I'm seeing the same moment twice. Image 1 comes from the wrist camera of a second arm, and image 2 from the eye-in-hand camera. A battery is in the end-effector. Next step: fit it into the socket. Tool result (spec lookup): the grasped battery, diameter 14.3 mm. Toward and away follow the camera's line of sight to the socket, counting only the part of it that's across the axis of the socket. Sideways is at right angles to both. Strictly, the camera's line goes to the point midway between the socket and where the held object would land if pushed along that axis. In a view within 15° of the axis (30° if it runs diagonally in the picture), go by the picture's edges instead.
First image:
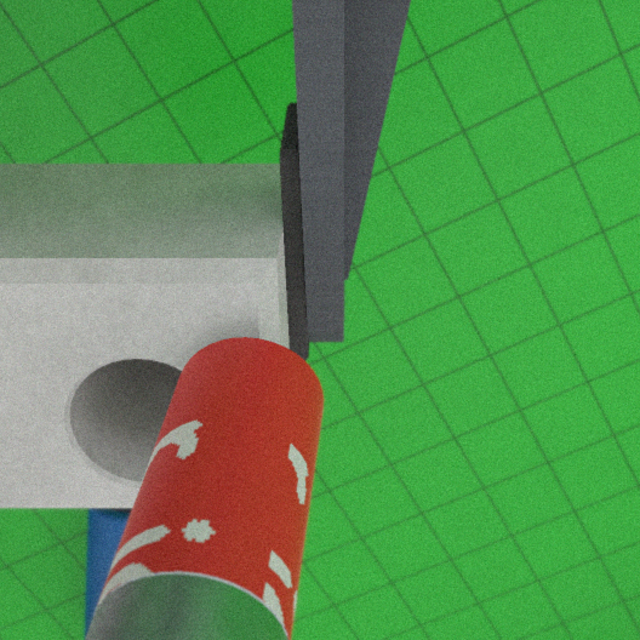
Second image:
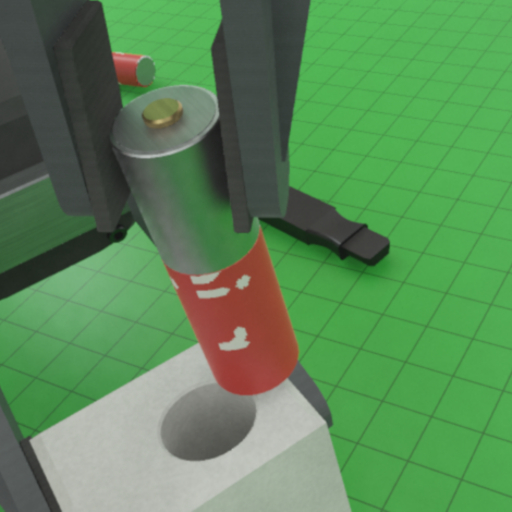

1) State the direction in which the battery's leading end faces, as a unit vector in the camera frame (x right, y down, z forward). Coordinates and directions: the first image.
[0.05, -0.51, 0.86]

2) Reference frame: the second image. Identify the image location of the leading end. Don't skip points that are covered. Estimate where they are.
[256, 359]

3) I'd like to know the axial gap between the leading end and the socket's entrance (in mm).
1.2

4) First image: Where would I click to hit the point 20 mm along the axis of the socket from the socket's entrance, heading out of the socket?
[92, 563]

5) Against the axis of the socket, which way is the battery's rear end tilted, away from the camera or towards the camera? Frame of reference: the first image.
away

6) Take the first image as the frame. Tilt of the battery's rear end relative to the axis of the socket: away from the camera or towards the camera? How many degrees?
6° away

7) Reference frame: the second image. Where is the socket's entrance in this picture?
[207, 418]

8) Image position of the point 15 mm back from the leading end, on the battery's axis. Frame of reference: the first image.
[224, 505]

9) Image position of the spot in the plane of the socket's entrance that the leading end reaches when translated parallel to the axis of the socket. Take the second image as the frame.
[257, 364]

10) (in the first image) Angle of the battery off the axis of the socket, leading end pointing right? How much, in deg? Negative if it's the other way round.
1

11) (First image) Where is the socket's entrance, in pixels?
[143, 425]

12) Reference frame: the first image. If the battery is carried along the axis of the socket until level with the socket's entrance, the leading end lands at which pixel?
[252, 388]

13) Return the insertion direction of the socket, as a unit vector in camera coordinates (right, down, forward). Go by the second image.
[0.14, 0.80, 0.58]

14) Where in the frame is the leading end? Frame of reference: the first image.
[251, 395]

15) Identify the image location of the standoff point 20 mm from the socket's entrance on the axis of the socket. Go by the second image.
[170, 326]

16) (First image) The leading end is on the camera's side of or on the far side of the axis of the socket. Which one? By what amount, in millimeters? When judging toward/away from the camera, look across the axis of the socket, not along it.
7.5 mm to the camera's side

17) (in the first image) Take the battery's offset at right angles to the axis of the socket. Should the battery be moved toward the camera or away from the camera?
away from the camera

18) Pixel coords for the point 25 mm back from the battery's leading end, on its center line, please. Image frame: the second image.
[216, 254]

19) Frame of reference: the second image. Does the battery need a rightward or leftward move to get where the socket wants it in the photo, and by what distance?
Leftward, 10.0 mm
